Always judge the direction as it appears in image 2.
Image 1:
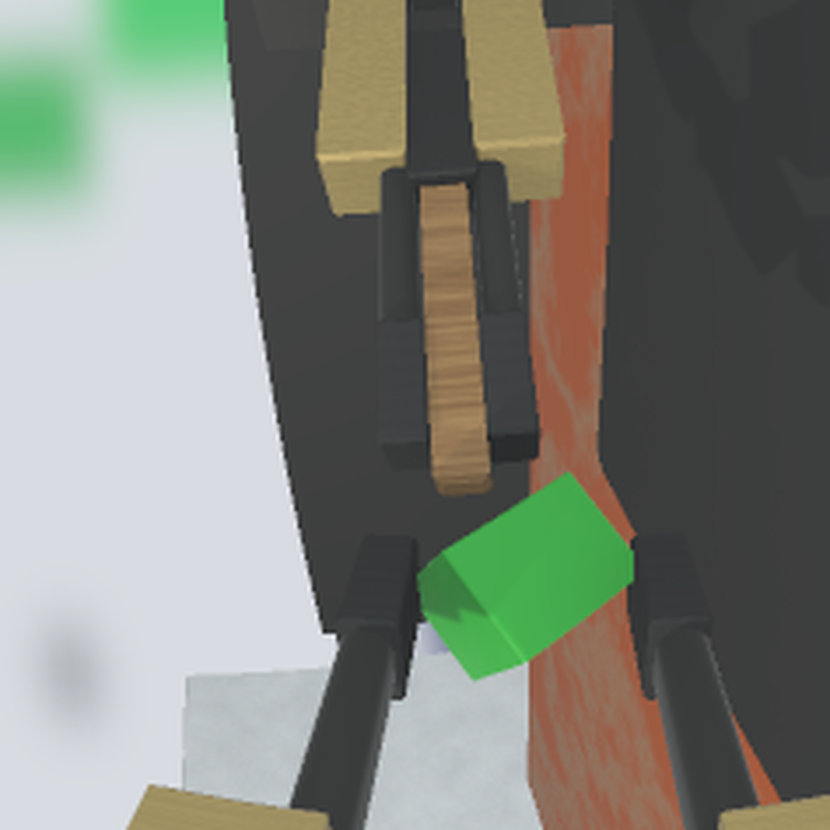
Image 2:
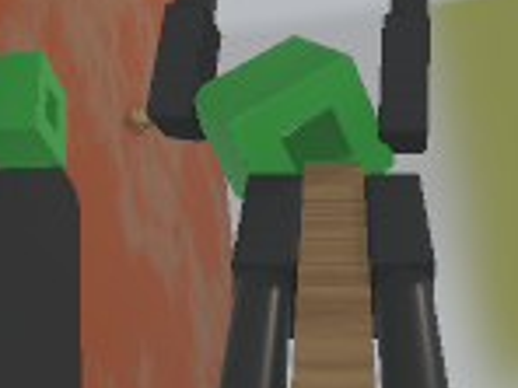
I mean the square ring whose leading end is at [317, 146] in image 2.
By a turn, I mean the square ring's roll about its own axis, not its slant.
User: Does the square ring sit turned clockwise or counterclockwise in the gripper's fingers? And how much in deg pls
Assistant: counterclockwise, 25°
